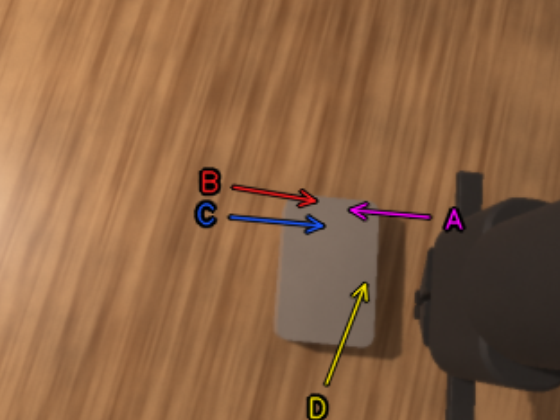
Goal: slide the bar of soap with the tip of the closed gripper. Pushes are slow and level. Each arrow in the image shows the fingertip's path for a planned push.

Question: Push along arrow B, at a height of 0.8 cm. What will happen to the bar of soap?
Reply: It slides, and turns clockwise by about 20° (seen from above).
